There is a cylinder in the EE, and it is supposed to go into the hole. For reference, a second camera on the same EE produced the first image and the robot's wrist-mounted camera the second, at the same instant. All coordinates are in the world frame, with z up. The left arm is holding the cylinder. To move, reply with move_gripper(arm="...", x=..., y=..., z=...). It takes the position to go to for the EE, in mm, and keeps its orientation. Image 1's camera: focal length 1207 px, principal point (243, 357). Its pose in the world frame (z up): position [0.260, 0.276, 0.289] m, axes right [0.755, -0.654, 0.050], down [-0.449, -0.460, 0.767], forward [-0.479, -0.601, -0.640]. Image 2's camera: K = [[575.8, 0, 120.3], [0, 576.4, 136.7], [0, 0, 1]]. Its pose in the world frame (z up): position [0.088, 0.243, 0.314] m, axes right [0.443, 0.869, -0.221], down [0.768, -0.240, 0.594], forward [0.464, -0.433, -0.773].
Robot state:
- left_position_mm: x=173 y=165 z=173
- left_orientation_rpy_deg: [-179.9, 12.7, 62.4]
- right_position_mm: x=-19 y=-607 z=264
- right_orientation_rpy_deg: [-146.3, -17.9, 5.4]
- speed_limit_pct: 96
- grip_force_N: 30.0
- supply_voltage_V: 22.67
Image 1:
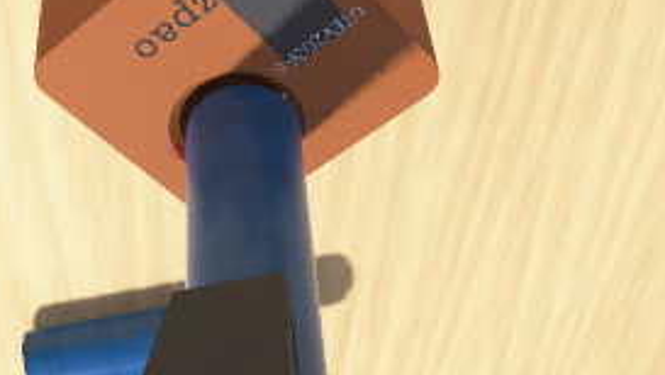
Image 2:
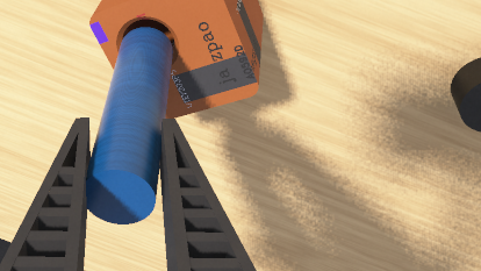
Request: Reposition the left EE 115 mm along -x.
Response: move_gripper(arm="left", x=58, y=165, z=173)
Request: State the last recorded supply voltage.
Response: 22.67 V
